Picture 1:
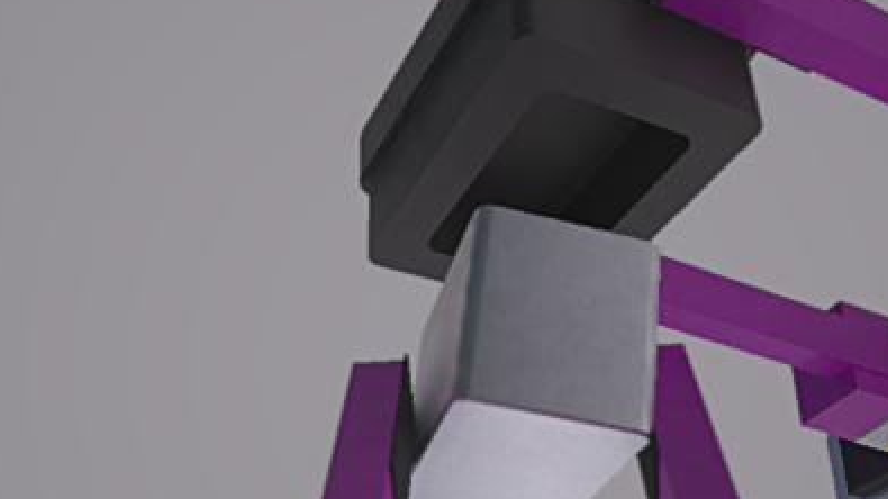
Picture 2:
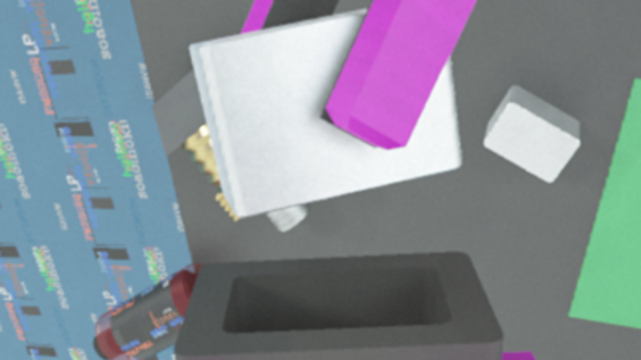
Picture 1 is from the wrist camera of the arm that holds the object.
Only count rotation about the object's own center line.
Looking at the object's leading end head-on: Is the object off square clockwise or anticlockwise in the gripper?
Anticlockwise
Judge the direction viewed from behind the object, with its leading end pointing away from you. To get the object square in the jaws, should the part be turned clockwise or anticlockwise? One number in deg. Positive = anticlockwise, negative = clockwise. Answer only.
17
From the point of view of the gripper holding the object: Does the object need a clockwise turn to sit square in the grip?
No
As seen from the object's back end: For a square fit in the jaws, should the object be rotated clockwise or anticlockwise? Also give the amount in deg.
17° anticlockwise
